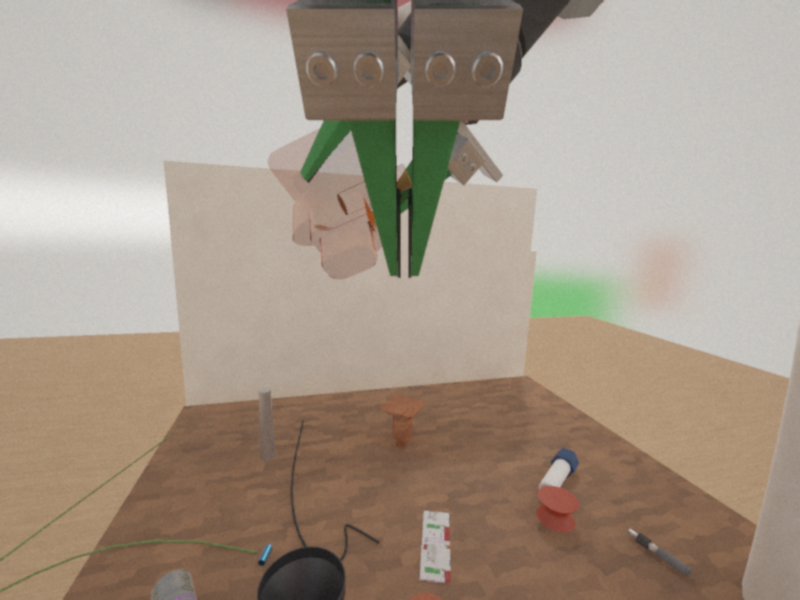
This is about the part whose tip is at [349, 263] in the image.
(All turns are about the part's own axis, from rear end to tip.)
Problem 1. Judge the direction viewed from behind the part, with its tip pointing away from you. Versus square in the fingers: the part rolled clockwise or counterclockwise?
Counterclockwise

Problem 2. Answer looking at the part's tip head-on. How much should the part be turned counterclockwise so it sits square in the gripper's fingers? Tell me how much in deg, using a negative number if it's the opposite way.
20
